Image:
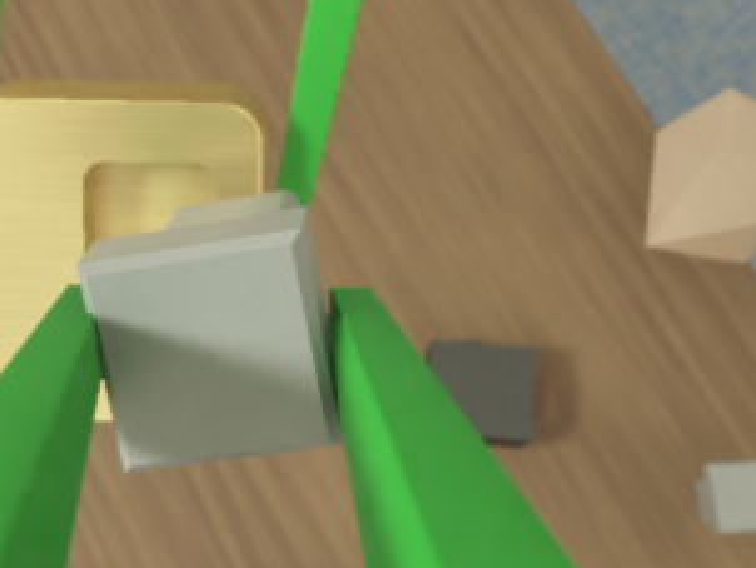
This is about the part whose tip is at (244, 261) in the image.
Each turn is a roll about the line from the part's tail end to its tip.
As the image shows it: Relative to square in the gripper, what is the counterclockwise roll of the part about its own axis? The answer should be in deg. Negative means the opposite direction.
12
